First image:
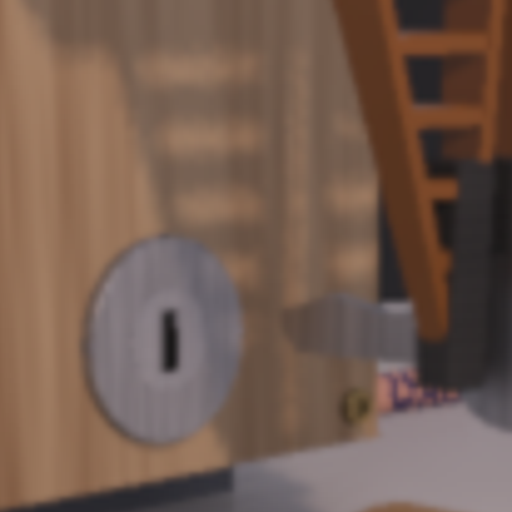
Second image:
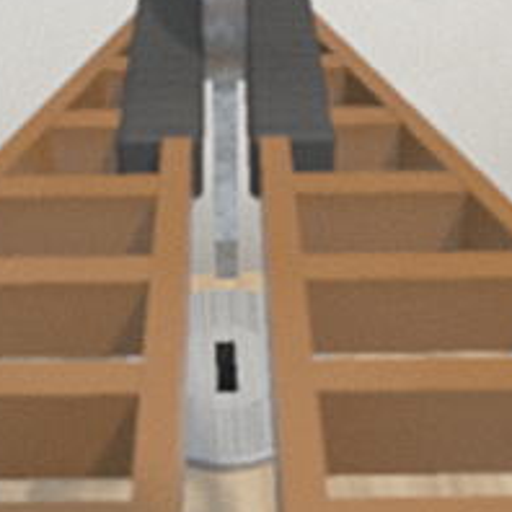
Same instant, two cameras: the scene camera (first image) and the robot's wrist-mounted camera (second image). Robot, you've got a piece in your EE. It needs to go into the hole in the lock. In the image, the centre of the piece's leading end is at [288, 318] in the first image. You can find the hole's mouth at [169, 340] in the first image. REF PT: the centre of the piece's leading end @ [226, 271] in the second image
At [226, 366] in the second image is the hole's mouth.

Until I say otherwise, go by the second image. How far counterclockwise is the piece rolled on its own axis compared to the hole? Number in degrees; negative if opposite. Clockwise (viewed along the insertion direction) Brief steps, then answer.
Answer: Across its tip, its midline runs from [215, 271] to [237, 271]
Matched to the hole, that would run from [215, 271] to [237, 270]
So it's rolled about 2° clockwise
Answer: -2

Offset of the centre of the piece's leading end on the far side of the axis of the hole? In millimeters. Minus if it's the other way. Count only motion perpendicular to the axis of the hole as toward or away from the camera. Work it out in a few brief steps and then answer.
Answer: The second image: tip at [226, 271], hole at [226, 366]
The first image: tip at [288, 318], hole at [169, 340]
Let g be the gap along the axis, d the offset away from the second image's camera, and s the offset to the right in the second image
s ≈ 0.2 mm
In the second image it looks 11.3 mm out along the axis: 0.61 g + 0.79 d = 11.3
In the first image it looks -4.8 mm across the axis (down is positive): 0.99 d + 0.15 s = -4.8
Solving: g = 24.8 mm, d = -4.9 mm
Answer: -4.9

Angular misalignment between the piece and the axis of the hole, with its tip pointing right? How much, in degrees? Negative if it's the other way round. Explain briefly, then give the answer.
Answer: Tip at [226, 271]
30 mm back along its center line: [224, 75]
If it were straight, that would be at [224, 75]
The difference has a component of 0.0 px right
At about 9.32 px/mm, that's 0.0 / 9.32 = 0.0 mm
Its tail end leans asin(0.0 / 30) = 0° that way
Answer: 0
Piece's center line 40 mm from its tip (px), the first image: [501, 340]
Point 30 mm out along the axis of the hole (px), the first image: [314, 357]
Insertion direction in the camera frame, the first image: [-0.64, -0.21, 0.74]
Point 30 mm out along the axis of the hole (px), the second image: [224, 213]
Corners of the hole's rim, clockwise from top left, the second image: [214, 341], [235, 340], [239, 392], [216, 393]
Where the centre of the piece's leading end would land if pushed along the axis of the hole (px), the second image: [228, 395]
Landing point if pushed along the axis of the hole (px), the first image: [168, 306]

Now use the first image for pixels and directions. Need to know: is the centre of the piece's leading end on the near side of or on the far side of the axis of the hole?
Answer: Near side
